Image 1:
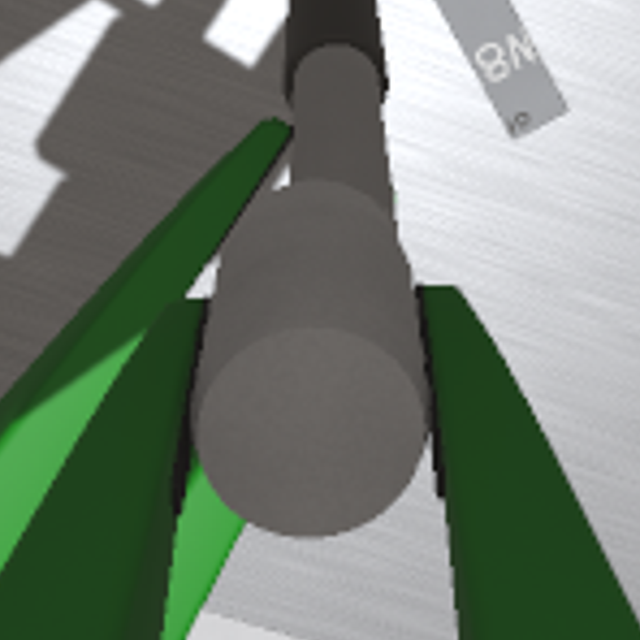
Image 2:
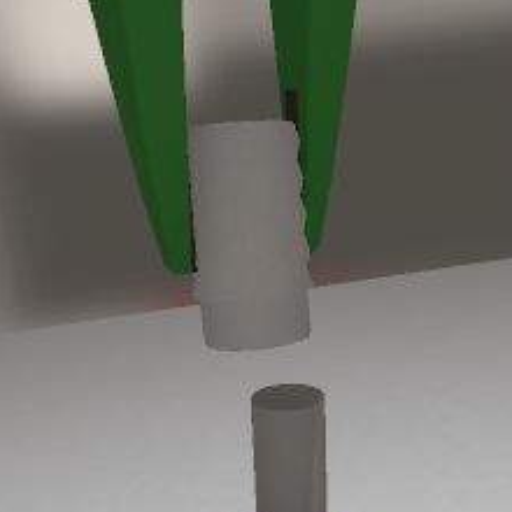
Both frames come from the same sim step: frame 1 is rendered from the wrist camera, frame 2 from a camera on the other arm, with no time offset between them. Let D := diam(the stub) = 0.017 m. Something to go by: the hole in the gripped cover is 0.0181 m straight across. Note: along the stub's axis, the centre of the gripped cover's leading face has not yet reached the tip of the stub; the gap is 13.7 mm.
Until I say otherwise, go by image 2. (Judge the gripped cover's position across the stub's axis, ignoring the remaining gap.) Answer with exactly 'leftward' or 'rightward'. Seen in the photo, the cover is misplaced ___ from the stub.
leftward
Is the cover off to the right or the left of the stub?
It's off to the left.
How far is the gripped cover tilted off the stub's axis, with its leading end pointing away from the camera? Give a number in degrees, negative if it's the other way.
-5
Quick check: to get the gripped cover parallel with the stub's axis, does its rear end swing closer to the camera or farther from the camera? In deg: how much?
5° closer
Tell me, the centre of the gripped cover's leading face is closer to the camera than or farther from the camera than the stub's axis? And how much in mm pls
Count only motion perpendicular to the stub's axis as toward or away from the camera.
2.0 mm farther
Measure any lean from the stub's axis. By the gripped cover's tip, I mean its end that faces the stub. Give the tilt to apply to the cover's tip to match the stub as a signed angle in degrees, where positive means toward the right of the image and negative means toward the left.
-3°
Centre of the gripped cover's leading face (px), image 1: (314, 259)
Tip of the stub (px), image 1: (343, 241)
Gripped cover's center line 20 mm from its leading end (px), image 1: (313, 323)
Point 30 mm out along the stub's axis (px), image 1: (349, 353)
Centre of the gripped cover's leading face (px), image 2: (258, 338)
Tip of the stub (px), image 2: (287, 396)
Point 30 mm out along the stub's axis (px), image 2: (283, 268)
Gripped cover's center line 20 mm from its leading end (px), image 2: (249, 250)
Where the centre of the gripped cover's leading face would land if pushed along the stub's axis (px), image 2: (261, 394)
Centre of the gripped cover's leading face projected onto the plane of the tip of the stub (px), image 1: (314, 214)
